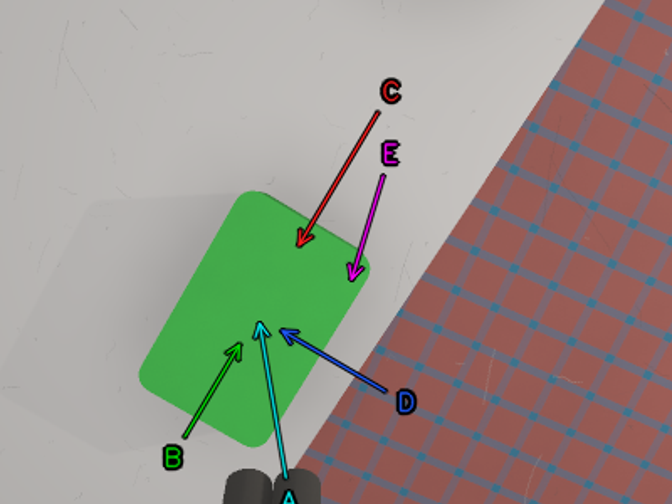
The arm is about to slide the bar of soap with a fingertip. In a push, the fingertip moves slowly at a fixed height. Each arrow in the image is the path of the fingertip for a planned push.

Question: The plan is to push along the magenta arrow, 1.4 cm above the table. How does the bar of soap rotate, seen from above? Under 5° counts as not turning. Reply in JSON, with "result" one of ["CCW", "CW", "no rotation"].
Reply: {"result": "CW"}

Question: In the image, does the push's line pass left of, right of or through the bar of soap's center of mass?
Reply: Right of it

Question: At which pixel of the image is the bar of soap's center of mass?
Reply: (256, 316)
